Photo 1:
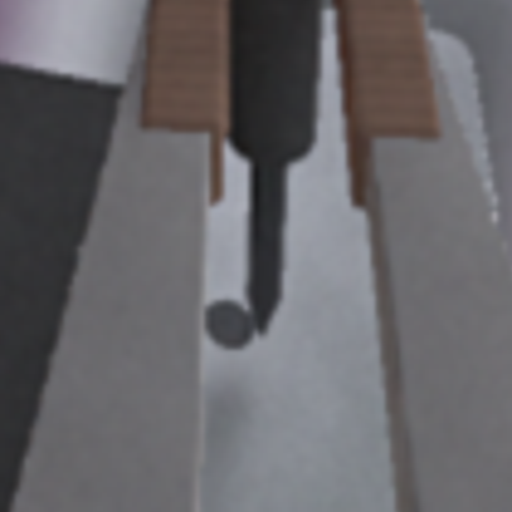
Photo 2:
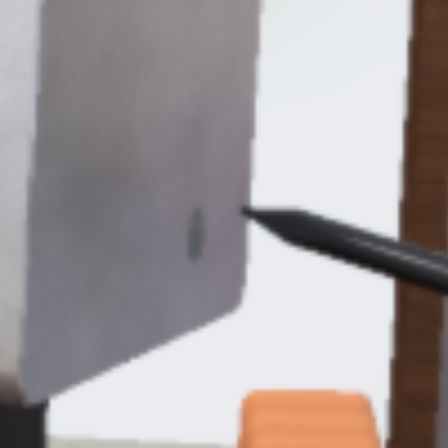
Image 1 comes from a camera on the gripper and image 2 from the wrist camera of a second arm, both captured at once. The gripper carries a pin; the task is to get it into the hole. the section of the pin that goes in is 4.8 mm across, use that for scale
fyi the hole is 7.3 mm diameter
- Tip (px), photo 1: [262, 334]
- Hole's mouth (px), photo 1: [229, 324]
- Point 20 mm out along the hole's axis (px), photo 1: [263, 225]
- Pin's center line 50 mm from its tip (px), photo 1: [275, 24]
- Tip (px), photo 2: [240, 209]
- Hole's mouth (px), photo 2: [196, 235]
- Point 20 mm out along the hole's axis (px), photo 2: [350, 251]
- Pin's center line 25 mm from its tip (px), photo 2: [425, 268]
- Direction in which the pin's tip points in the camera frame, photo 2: [-0.86, -0.26, 0.43]
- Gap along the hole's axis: 5 mm
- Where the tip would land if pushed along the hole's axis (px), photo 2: [206, 206]
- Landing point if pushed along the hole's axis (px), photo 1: [253, 356]
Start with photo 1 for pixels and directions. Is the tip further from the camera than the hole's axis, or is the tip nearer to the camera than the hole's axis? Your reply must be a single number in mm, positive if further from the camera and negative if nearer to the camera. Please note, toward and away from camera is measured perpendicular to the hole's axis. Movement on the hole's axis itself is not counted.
-3
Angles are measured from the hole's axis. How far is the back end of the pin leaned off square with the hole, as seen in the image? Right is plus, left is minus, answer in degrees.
-12°
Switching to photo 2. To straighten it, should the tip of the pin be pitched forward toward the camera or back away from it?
The tip should be pitched forward toward the camera.
